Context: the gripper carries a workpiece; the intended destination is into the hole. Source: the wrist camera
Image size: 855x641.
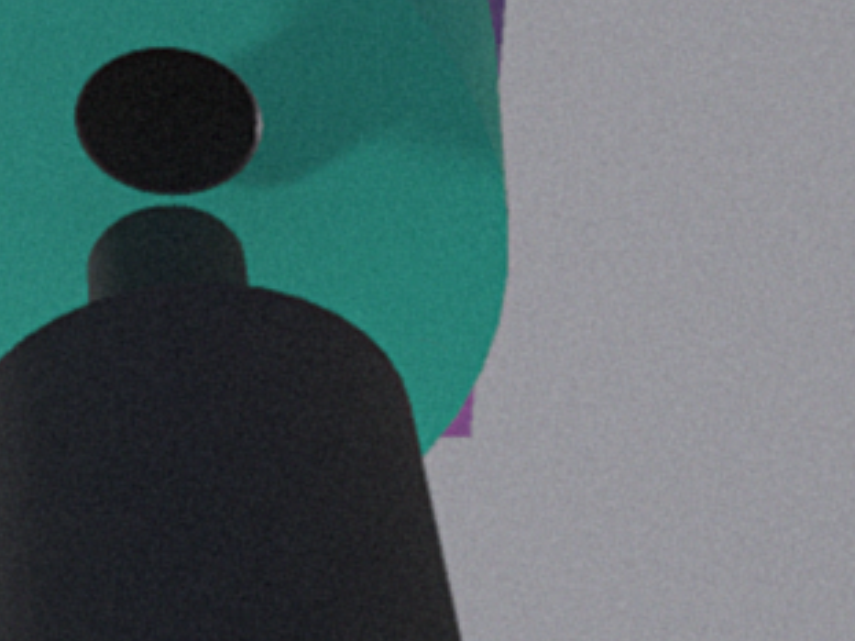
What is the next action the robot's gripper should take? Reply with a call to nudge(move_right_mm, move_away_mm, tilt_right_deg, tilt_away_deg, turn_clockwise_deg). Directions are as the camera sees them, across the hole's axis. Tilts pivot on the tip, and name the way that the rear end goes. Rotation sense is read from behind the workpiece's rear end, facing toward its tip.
nudge(-0.7, -5.4, -8, 1, 0)

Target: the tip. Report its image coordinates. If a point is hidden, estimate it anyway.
(165, 262)

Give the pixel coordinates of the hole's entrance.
(168, 123)

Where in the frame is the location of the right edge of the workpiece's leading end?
(240, 263)

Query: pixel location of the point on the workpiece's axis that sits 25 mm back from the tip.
(198, 555)

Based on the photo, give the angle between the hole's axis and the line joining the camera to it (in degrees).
38.3 degrees

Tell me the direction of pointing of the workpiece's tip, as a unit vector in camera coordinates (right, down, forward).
[-0.12, -0.70, 0.70]

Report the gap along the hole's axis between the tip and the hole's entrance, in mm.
8 mm

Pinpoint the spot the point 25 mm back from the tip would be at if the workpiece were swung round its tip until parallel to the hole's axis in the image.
(138, 556)

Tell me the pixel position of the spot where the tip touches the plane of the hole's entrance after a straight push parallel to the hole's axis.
(172, 187)
